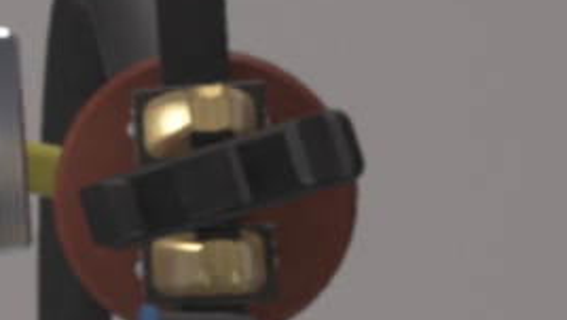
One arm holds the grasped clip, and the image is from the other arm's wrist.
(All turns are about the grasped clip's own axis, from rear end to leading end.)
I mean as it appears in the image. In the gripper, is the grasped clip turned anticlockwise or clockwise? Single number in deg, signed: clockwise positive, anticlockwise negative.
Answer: -13.8

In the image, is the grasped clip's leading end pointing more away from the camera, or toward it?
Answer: toward

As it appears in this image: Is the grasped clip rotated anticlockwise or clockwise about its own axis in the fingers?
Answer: anticlockwise

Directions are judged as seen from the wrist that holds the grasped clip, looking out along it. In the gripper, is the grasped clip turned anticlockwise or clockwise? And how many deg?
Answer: clockwise, 13.8 deg
